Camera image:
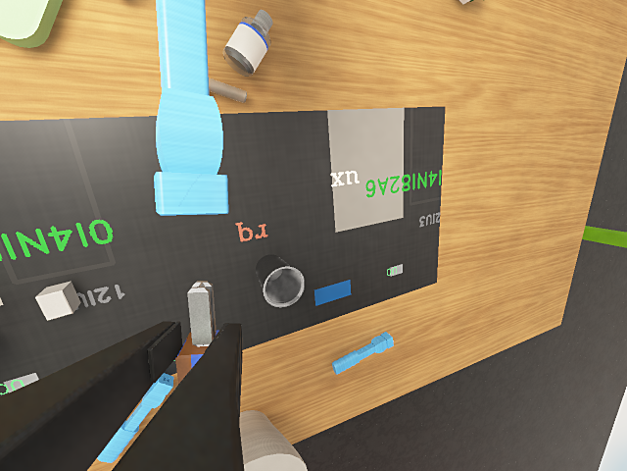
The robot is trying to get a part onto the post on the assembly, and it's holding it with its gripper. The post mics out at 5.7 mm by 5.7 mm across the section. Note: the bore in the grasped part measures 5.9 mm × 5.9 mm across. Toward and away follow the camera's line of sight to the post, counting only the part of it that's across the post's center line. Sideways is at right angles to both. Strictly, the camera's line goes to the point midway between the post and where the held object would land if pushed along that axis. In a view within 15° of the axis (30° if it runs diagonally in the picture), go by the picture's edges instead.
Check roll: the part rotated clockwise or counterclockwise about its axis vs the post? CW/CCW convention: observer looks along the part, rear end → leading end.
counterclockwise
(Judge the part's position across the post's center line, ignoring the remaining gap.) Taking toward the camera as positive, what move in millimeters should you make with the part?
-8.9 mm
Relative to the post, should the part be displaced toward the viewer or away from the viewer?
Away from the viewer
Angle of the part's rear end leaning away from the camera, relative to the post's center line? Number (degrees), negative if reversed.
7
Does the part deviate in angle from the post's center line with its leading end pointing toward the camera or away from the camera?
toward
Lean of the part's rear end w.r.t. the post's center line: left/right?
right
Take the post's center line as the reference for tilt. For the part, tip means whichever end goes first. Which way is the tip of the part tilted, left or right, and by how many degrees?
Left, 2 degrees
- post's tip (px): [200, 284]
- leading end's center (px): [191, 213]
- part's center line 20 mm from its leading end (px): [187, 128]
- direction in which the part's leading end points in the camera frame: [0.00, 0.99, 0.13]
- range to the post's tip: 8.9 cm
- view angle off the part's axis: 88°
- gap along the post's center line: 22.6 mm
